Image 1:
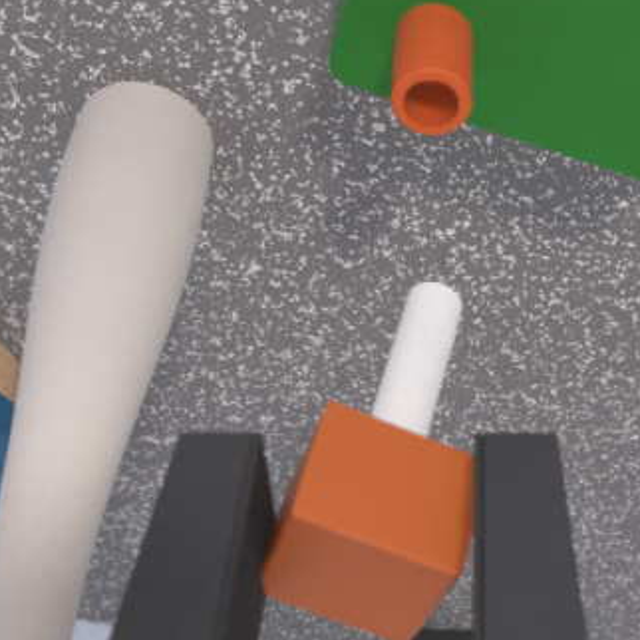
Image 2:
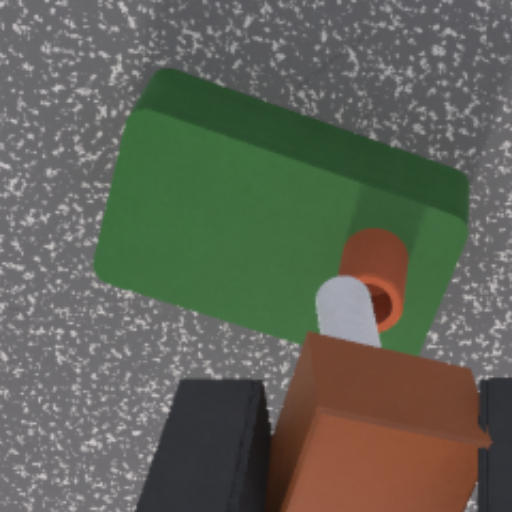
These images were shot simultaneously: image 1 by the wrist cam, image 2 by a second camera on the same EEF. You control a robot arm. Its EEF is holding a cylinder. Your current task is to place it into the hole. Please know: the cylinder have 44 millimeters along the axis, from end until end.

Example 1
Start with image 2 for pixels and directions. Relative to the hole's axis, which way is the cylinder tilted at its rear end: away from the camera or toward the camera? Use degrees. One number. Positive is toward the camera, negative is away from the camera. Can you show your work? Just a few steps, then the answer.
Tip at x=343, y=300
30 mm back along its center line: x=366, y=427
If it were straight, that would be at x=317, y=434
The difference has a component of 11.9 px toward the camera
At about 7.06 px/mm, that's 11.9 / 7.06 = 1.7 mm
Its rear end leans asin(1.7 / 30) = 3° that way, so its tip points away from the camera
Answer: 3

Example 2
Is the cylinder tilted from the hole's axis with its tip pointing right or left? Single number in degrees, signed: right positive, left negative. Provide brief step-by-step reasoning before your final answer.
Tip at x=343, y=300
30 mm back along its center line: x=366, y=427
If it were straight, that would be at x=317, y=434
The difference has a component of 46.5 px right
At about 8.85 px/mm, that's 46.5 / 8.85 = 5.3 mm
Its rear end leans asin(5.3 / 30) = 10° that way, so its tip points left
Answer: -10

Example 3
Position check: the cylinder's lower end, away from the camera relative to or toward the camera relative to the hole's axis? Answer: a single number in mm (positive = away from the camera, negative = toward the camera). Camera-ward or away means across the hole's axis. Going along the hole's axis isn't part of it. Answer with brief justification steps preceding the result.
Image 2: tip at x=343, y=300, hole at x=368, y=304
Image 1: tip at x=435, y=302, hole at x=431, y=104
Let g be the gap along the axis, d the offset away from image 2's camera, and s the offset to the right in image 2
s ≈ -3.6 mm
In image 2 it looks -0.1 mm out along the axis: 0.52 g + 0.86 d + 0.01 s = -0.1
In image 1 it looks 24.7 mm out along the axis: 0.59 g - 0.8 d - 0.11 s = 24.7
Solving: g = 22.6 mm, d = -13.7 mm
Answer: -13.7

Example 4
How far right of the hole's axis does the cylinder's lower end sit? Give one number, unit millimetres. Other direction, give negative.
-3.6

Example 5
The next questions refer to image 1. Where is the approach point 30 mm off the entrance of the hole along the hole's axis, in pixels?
x=424, y=261

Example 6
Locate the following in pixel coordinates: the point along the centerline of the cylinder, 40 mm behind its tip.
x=360, y=557

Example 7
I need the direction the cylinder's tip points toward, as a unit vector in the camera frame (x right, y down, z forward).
[0.18, -0.79, 0.59]

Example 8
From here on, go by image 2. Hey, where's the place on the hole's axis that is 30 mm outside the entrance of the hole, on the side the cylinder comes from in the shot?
x=350, y=419

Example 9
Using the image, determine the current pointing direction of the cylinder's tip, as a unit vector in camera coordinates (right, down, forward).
[-0.18, -0.56, 0.81]

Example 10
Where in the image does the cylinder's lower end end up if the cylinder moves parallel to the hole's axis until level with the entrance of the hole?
x=357, y=221

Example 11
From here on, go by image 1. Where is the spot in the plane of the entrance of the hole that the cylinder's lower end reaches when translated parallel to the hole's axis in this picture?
x=439, y=188
